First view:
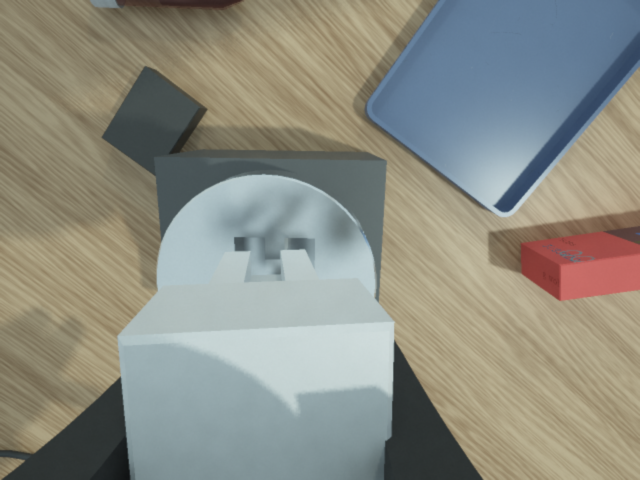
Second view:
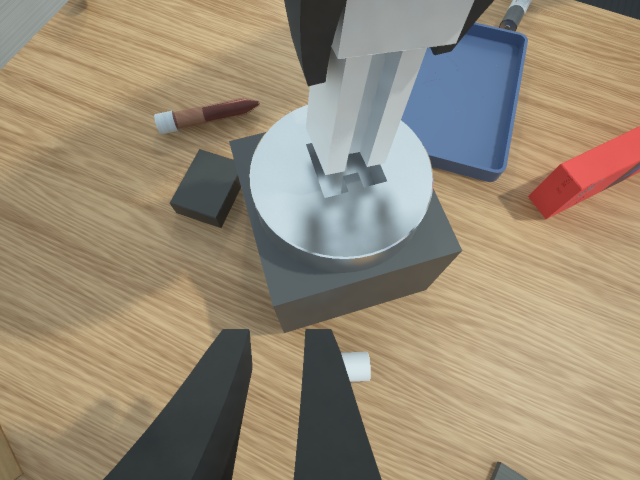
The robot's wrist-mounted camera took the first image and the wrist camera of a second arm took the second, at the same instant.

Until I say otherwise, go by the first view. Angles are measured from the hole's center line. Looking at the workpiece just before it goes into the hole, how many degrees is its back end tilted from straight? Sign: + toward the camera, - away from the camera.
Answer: +7°

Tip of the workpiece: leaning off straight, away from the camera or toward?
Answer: Away

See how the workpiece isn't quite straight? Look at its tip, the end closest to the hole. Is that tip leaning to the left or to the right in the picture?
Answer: Left

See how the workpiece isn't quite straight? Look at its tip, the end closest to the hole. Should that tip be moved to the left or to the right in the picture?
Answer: Right

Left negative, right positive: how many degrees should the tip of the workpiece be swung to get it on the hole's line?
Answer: 5°

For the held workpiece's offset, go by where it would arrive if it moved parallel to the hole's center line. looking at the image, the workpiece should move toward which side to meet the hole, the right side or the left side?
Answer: the right side

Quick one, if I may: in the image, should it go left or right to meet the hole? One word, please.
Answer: right
